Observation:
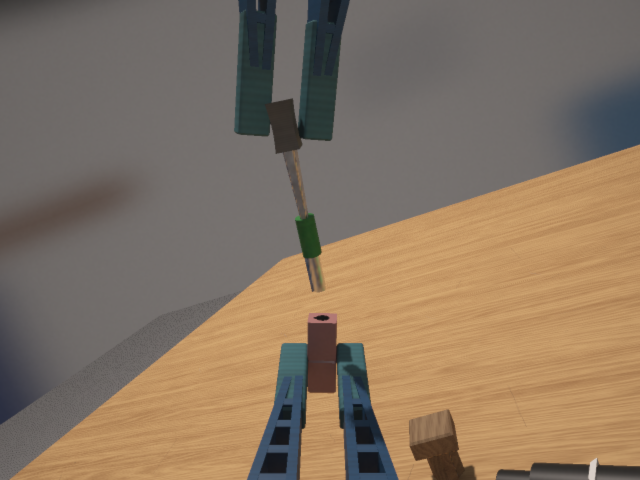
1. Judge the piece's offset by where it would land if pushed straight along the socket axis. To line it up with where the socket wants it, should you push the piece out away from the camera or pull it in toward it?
Push out
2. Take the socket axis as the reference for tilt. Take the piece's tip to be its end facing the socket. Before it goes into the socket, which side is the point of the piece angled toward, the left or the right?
It's angled toward the right.
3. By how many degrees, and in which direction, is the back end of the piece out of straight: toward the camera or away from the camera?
2°, toward the camera
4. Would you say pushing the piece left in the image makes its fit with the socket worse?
Yes
